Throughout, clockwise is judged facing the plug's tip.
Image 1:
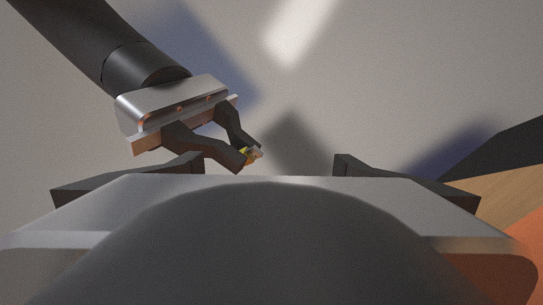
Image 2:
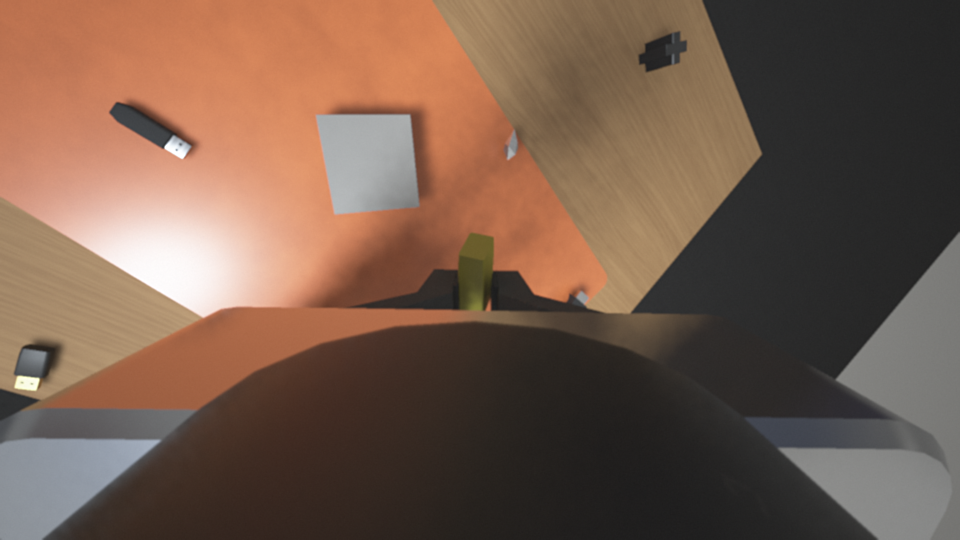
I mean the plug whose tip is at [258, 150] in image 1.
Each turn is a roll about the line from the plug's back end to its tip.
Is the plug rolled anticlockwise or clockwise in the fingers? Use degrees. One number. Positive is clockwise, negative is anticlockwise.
-17

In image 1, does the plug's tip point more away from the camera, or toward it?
Toward
